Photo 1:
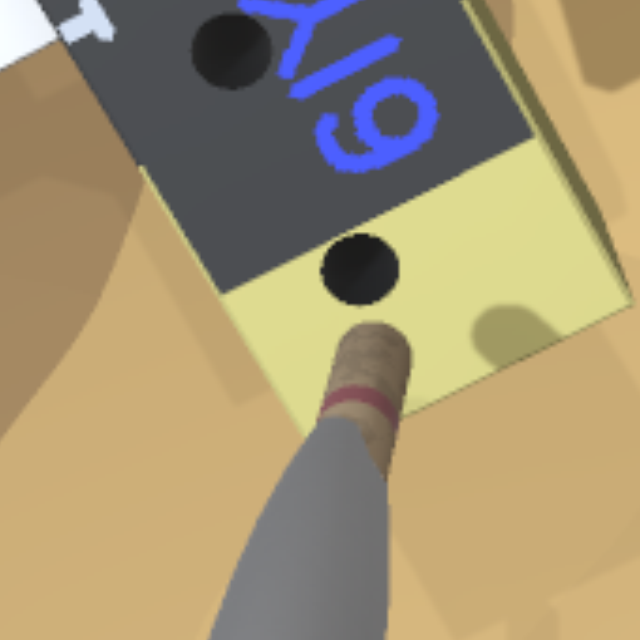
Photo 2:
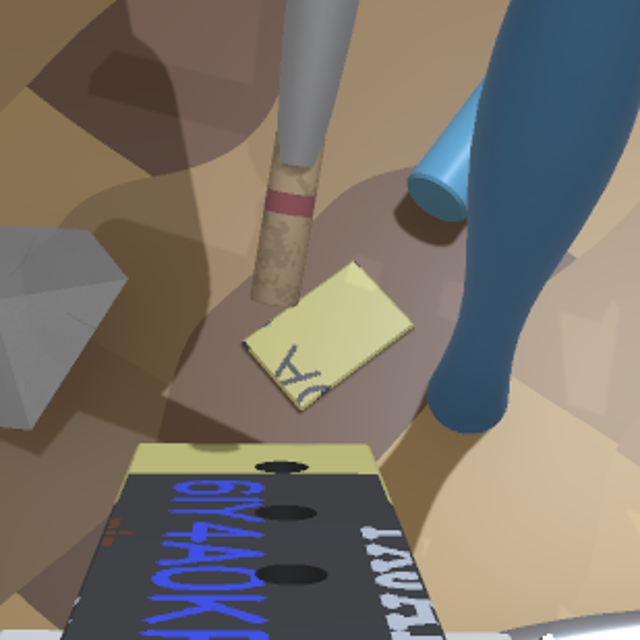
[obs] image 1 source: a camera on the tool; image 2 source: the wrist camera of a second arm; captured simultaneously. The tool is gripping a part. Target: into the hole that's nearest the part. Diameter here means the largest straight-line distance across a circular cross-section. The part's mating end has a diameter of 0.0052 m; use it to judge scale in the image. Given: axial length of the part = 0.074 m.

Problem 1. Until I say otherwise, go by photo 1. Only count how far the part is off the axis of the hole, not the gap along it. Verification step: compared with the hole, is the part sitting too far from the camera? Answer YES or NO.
NO
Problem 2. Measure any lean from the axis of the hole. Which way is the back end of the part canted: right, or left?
It's canted left.
